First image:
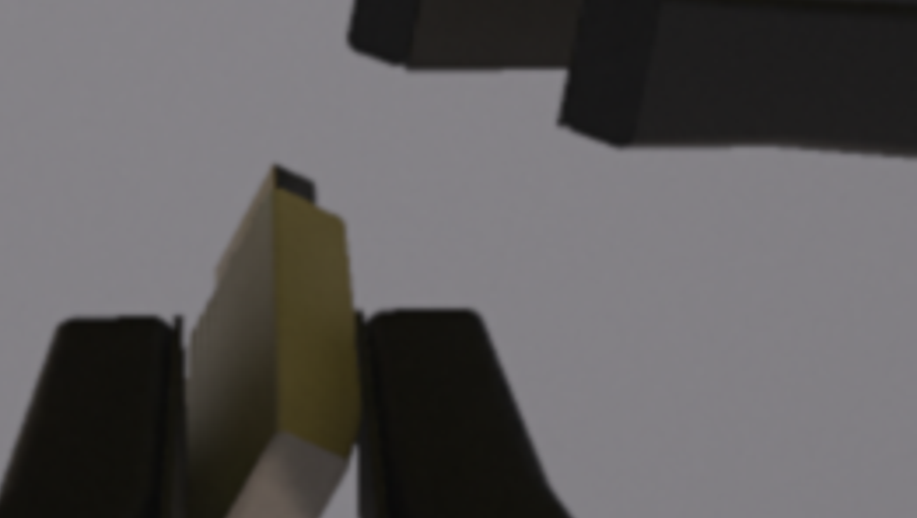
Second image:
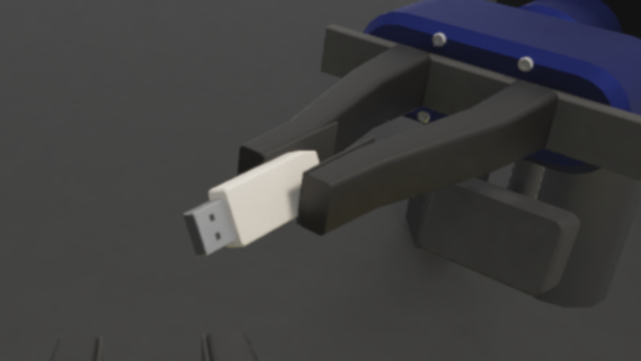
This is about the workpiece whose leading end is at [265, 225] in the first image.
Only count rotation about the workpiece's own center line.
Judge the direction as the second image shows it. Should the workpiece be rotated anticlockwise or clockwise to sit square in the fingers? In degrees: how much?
Clockwise, 28 degrees

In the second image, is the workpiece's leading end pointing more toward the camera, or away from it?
Toward
